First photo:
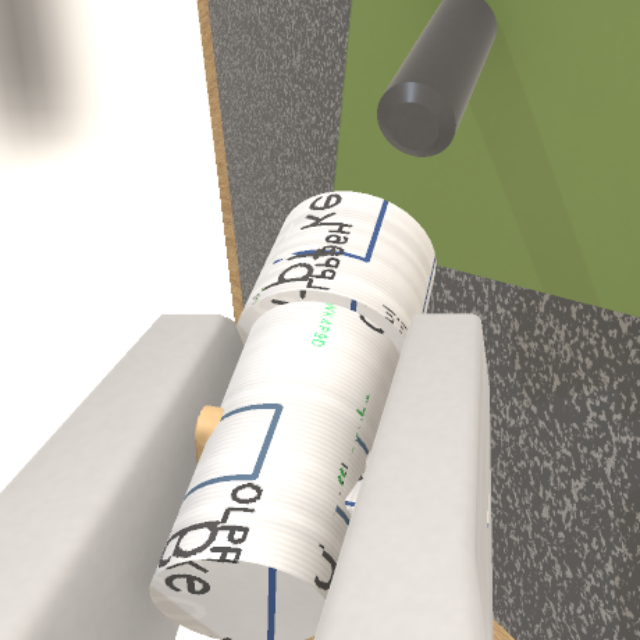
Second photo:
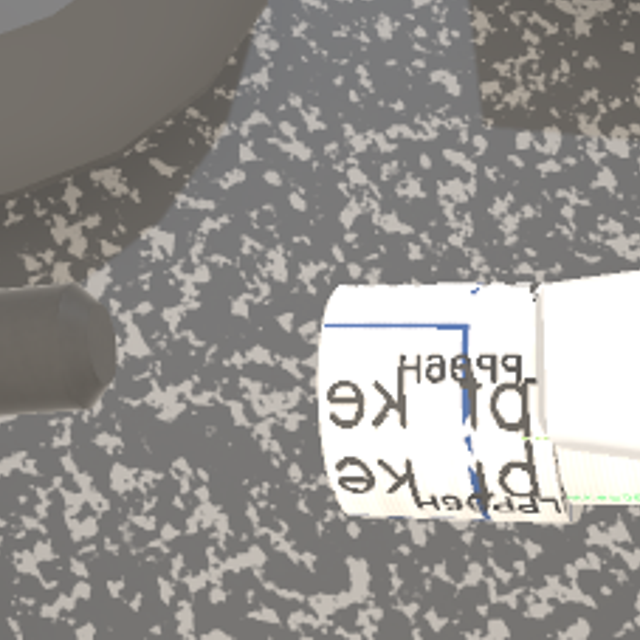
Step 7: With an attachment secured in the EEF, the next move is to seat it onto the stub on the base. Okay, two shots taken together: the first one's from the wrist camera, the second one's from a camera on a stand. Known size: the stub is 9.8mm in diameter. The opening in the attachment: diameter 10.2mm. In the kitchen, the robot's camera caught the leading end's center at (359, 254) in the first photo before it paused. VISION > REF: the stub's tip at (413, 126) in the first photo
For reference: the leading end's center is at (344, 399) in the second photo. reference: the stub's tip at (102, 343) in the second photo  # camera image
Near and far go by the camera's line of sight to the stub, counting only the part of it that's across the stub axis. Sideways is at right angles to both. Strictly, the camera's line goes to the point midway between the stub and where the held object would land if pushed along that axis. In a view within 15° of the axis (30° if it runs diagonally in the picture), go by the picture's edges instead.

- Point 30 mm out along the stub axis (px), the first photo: (342, 264)
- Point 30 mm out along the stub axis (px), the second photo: (495, 308)
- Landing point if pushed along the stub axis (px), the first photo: (400, 171)
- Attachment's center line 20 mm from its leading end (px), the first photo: (313, 391)
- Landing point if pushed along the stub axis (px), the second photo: (95, 418)

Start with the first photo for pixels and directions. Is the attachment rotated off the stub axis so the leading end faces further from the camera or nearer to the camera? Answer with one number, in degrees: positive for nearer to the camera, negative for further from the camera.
3

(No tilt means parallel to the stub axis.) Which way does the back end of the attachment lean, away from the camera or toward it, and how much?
Away from the camera, 3 degrees.
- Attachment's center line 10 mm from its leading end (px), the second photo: (485, 401)
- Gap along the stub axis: 19 mm

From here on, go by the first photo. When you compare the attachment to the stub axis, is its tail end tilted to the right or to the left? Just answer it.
Right

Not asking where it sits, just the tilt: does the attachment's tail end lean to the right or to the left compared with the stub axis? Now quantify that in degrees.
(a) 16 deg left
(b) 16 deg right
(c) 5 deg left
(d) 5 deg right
d

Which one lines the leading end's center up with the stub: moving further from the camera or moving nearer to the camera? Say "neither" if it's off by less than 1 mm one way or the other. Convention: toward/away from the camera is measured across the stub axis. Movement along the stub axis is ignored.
Nearer

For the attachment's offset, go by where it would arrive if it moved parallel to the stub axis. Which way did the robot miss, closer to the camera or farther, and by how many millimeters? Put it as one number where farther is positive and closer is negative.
+6 mm
